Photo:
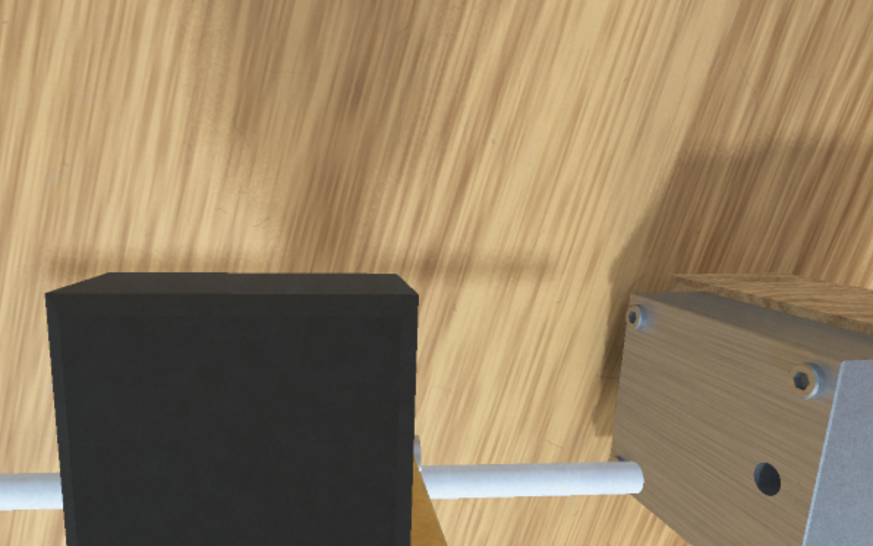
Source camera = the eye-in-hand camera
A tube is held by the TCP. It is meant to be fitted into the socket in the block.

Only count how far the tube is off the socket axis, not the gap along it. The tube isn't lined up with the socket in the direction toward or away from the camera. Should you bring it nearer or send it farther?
Farther
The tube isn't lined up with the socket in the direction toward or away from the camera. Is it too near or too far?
Too near
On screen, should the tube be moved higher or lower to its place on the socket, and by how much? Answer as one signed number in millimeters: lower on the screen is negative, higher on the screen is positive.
-2.2 mm
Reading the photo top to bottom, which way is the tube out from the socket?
Toward the top
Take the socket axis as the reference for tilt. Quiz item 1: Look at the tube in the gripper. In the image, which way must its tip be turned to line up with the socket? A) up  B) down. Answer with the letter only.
A
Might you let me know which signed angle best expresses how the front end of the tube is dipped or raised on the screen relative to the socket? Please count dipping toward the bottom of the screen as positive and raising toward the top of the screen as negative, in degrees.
+3°
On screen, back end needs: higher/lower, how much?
Lower, 3°
